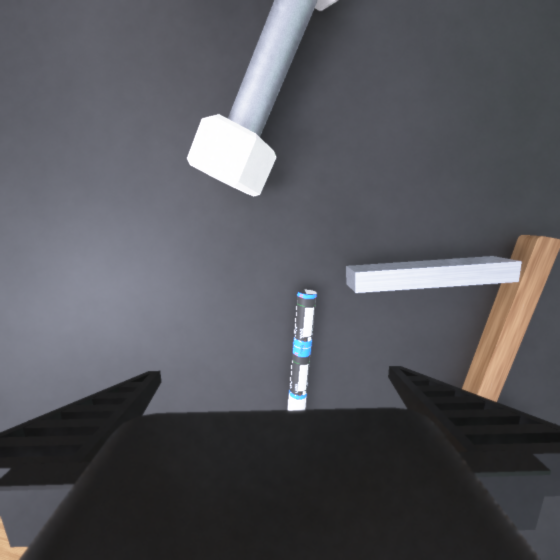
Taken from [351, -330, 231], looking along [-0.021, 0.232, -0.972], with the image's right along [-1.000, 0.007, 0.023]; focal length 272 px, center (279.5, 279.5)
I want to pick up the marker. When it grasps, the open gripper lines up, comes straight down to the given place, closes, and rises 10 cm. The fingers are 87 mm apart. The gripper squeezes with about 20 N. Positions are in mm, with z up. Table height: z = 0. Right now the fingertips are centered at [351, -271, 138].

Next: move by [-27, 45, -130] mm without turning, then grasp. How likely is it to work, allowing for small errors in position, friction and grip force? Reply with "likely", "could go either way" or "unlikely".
could go either way
